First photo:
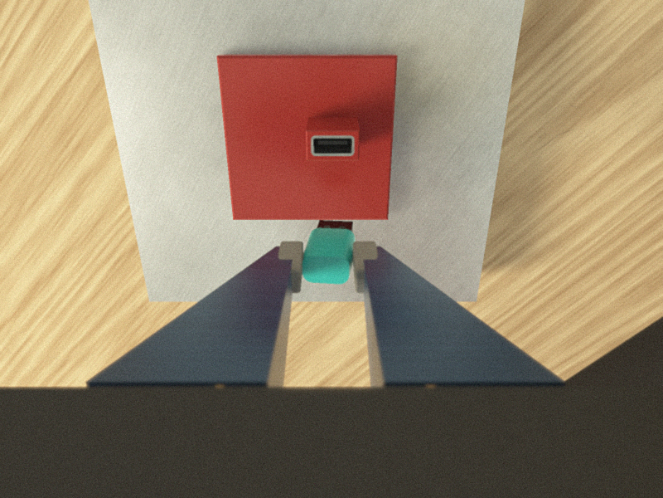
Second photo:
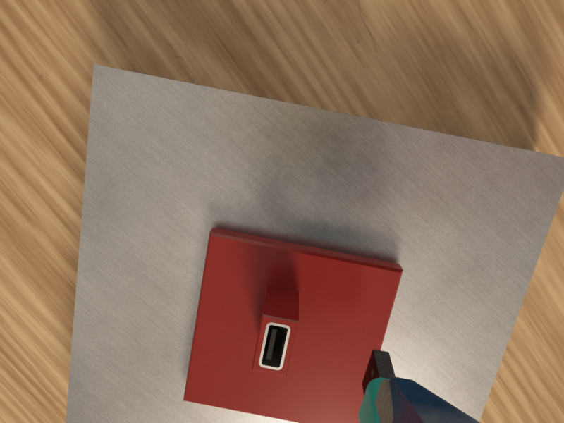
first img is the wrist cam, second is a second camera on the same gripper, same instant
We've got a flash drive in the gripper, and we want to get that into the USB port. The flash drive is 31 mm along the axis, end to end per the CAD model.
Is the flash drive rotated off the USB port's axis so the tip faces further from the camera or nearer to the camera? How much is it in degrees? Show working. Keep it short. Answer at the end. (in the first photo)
If it were straight, the flash drive would be seen about 24° from end-on
It's seen about 25° from end-on
Its back end leans 25 - 24 = 1° further from the camera, so its tip points nearer to the camera
Answer: nearer, 1°

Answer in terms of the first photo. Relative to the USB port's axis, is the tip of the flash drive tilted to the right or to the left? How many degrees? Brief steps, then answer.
Tip at (336, 226)
30 mm back along its center line: (326, 268)
If it were straight, that would be at (337, 267)
The difference has a component of 10.9 px to the left
At about 3.37 px/mm, that's 10.9 / 3.37 = 3.2 mm
Its back end leans asin(3.2 / 30) = 6° that way, so its tip points to the right
Answer: right, 6°

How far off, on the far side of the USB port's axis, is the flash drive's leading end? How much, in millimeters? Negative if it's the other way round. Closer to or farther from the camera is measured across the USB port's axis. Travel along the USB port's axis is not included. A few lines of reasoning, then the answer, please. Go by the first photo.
The first photo: tip at (336, 226), USB port at (332, 145)
The second photo: tip at (375, 367), USB port at (274, 346)
Let g be the gap along the axis, d the offset away from the first photo's camera, and s the offset to the right in the first photo
s ≈ 0.7 mm
In the first photo it looks 27.6 mm out along the axis: 0.26 g + 0.97 d - 0.01 s = 27.6
In the second photo it looks 2.7 mm out along the axis: 0.52 g + 0.06 d - 0.85 s = 2.7
Solving: g = 3.2 mm, d = 27.6 mm
Answer: 27.6
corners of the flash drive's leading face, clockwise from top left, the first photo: (319, 219), (353, 221), (353, 232), (319, 231)
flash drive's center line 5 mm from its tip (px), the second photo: (377, 380)
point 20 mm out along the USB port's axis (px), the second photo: (269, 393)
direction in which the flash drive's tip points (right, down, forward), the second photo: [0.06, -0.35, 0.94]
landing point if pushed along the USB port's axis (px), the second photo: (373, 361)
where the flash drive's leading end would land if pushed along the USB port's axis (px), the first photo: (336, 222)

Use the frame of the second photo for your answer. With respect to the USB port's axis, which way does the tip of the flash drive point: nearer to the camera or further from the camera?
nearer

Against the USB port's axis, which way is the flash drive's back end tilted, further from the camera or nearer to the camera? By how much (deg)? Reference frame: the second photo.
further, 6°
